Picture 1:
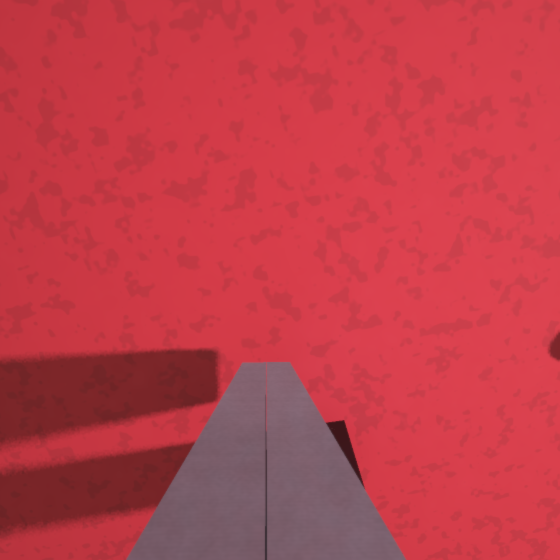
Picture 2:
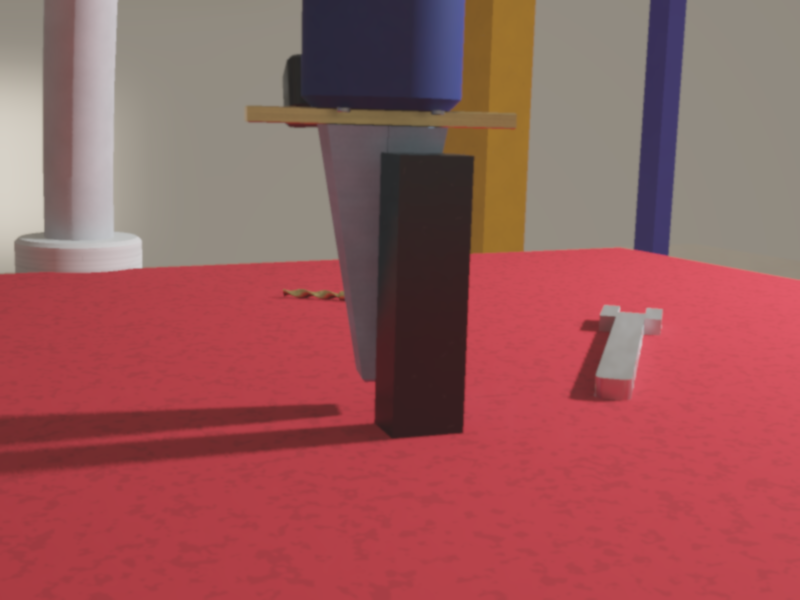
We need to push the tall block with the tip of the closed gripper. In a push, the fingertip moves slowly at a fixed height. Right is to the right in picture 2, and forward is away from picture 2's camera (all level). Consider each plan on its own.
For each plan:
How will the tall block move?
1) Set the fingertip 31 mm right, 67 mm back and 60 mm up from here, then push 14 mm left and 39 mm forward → It starts to tip over.
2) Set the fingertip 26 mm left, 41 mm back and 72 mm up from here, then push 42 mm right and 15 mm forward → It starts to tip over.
